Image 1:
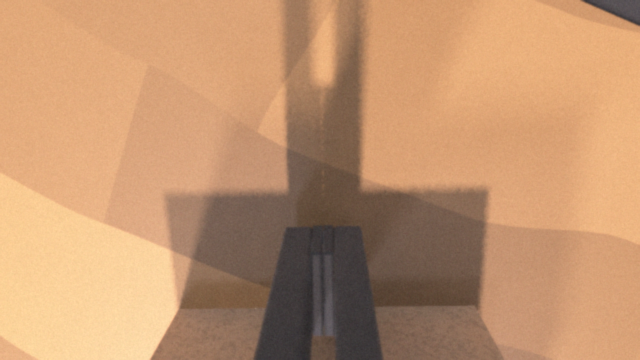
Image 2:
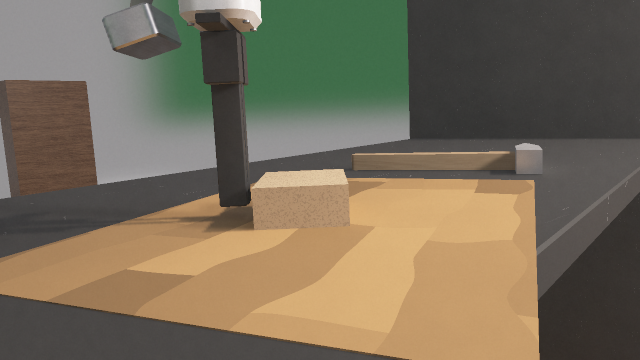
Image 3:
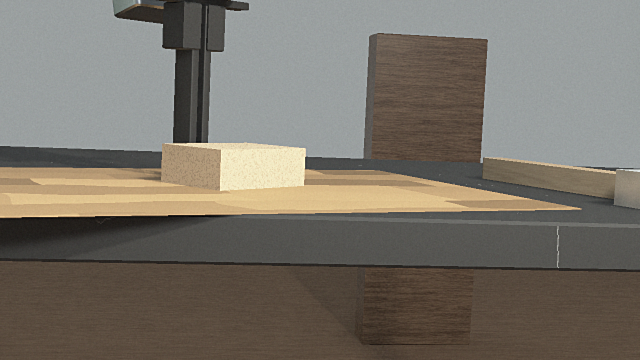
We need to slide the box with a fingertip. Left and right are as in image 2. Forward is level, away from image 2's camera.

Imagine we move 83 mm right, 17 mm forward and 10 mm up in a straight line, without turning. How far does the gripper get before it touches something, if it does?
About 9 mm
